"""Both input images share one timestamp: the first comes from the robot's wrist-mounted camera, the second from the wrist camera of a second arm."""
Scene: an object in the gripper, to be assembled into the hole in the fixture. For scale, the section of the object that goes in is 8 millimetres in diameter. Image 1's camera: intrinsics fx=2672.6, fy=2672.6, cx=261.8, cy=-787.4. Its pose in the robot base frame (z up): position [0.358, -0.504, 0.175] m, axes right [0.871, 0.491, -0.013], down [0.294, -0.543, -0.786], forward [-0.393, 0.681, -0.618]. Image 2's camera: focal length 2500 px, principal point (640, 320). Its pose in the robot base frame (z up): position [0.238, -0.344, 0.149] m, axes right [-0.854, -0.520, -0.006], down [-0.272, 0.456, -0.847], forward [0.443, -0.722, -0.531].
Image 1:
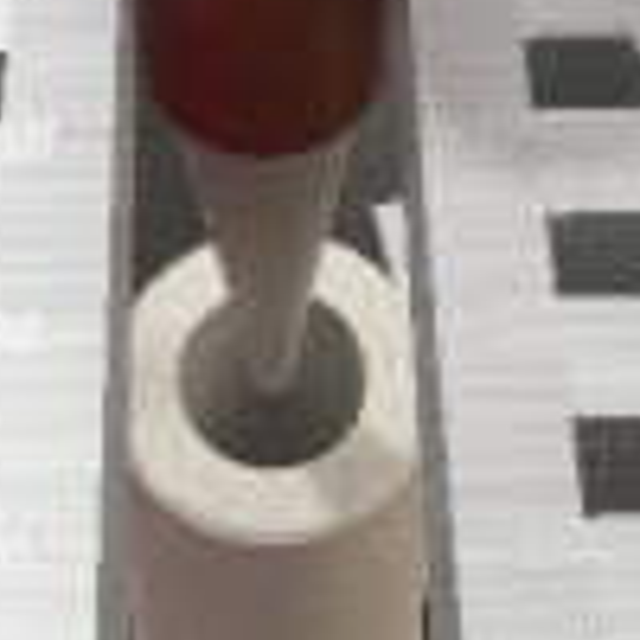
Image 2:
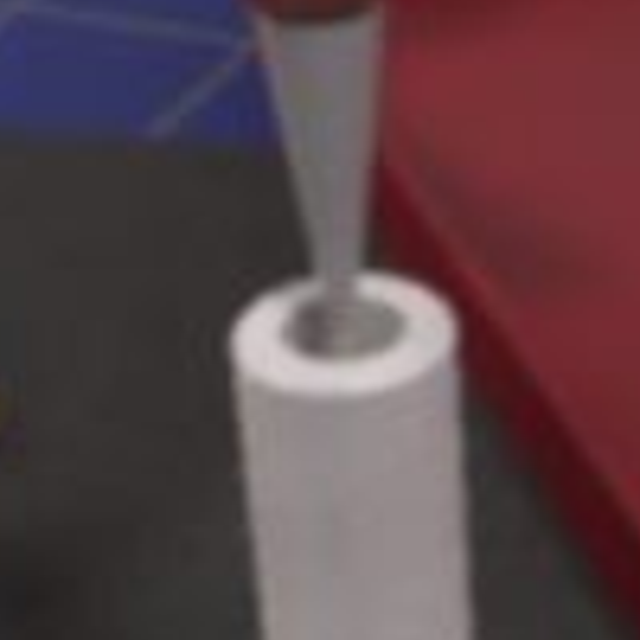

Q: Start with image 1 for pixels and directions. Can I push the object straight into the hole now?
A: Yes. It's lined up and straight, so guide it straight in.
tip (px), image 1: (272, 377)
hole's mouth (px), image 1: (272, 375)
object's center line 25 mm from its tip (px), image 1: (264, 40)
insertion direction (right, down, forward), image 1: [0.01, 0.79, 0.62]
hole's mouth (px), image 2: (343, 328)
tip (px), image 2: (343, 324)
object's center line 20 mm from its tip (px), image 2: (321, 48)
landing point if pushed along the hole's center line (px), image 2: (343, 326)
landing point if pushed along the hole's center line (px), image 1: (272, 379)
